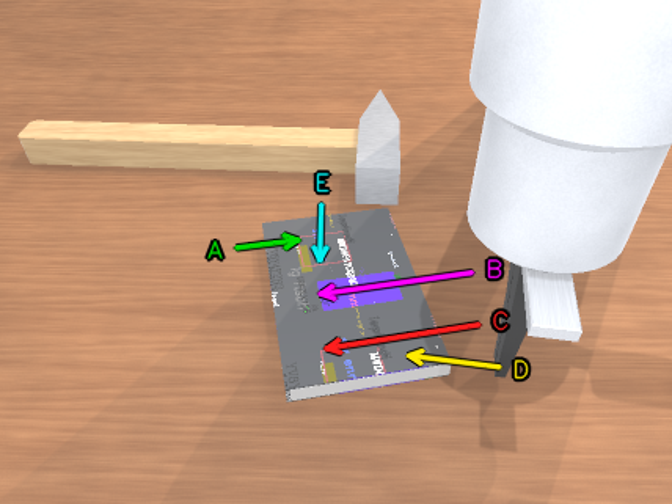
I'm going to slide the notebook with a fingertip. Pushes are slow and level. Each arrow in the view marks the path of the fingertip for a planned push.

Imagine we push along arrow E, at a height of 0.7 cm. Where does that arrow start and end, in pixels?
From (321, 204) to (319, 260)

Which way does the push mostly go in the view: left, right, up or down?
down

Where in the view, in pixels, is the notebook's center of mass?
(344, 290)

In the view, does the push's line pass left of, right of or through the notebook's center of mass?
Left of it

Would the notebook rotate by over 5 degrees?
Yes.
